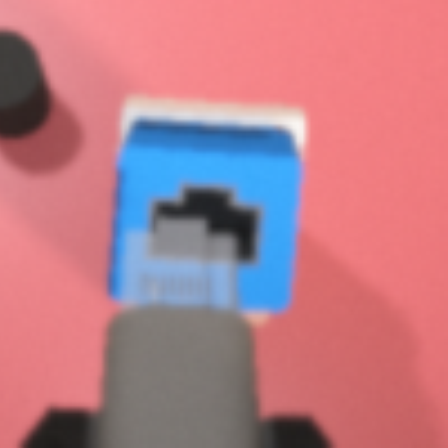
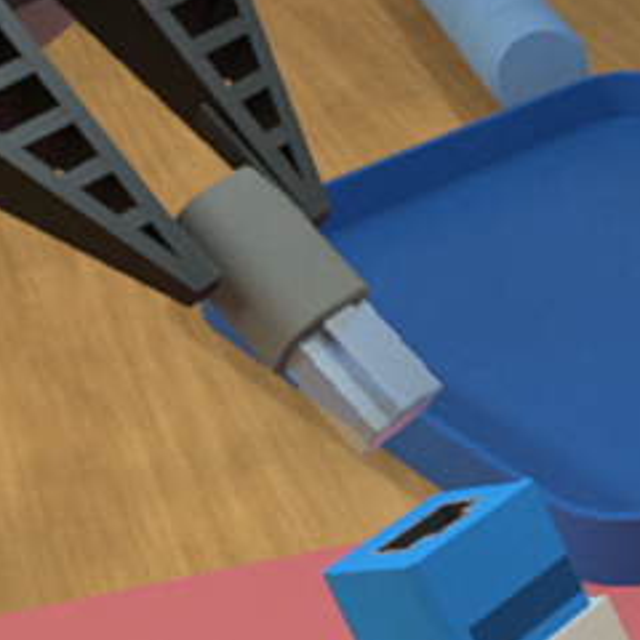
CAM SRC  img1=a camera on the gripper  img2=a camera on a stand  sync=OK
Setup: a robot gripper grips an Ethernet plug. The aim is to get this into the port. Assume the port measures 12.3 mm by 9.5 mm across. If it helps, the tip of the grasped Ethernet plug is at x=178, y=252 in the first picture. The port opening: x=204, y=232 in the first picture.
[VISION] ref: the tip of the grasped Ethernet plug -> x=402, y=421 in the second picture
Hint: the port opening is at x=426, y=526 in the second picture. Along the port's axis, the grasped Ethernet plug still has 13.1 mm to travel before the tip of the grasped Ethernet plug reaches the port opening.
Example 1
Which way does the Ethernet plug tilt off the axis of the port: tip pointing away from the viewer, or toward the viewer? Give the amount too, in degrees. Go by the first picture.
Toward, 24°
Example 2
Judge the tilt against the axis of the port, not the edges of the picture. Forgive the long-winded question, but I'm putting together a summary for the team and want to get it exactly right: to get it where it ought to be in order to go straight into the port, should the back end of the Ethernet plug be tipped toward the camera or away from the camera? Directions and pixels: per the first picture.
Toward
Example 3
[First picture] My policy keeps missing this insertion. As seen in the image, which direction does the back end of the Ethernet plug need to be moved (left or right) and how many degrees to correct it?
Left, 5 degrees
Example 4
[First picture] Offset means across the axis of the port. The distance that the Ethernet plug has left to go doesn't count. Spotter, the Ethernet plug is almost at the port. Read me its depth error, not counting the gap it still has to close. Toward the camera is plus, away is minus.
+1.4 mm
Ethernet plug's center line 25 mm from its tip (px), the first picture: x=178, y=416
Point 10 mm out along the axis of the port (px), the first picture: x=202, y=257
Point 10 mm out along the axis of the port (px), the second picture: x=391, y=454
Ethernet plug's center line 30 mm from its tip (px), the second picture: x=246, y=247
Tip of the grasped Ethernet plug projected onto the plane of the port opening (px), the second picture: x=447, y=515
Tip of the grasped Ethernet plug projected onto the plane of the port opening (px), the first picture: x=183, y=220
